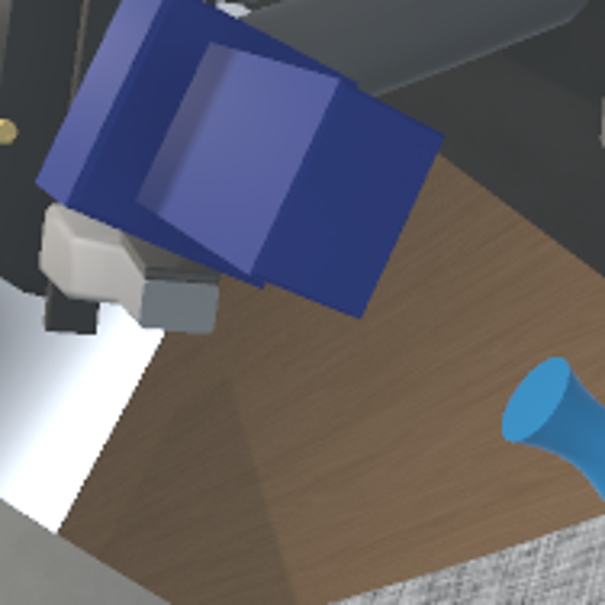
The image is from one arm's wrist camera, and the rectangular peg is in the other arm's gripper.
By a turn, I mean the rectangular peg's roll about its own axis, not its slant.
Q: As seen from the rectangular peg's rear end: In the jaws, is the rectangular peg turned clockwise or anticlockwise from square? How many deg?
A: anticlockwise, 19.0°
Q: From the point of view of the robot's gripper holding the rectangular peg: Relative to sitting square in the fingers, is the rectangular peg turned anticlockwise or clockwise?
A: anticlockwise
